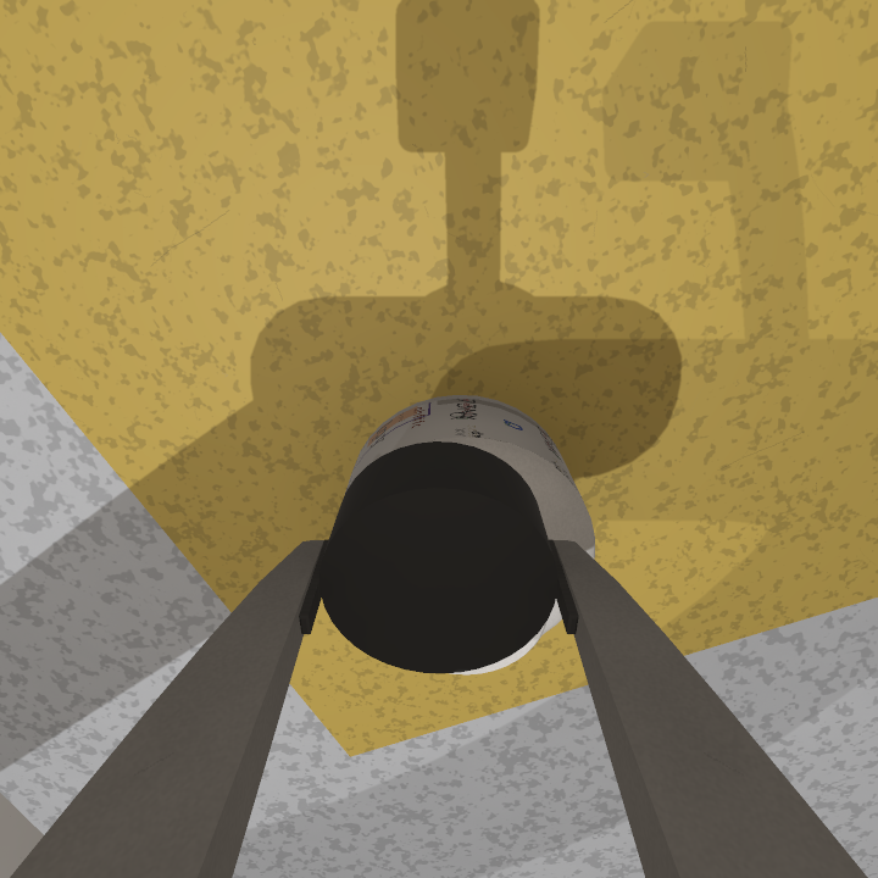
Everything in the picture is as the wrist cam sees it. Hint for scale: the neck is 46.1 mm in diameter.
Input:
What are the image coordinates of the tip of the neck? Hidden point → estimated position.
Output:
(467, 619)
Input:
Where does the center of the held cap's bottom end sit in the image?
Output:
(439, 532)
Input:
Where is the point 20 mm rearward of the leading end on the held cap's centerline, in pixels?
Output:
(438, 586)
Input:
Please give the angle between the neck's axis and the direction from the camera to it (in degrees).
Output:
45°
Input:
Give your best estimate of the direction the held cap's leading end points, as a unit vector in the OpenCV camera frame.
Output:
[0.01, -0.43, 0.90]
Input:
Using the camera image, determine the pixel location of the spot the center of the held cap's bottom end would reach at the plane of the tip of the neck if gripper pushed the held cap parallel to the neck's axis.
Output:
(439, 530)
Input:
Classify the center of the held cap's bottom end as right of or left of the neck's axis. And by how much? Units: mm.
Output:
Left, 6.6 mm
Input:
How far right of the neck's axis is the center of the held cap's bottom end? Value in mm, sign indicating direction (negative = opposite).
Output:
-6.6
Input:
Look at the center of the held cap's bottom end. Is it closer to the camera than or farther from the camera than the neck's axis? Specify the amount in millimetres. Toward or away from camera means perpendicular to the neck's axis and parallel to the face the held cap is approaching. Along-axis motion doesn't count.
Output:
Closer, 30.6 mm
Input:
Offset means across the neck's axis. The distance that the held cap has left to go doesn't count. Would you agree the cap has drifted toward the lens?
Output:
Yes
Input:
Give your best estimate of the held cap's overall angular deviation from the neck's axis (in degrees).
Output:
1°
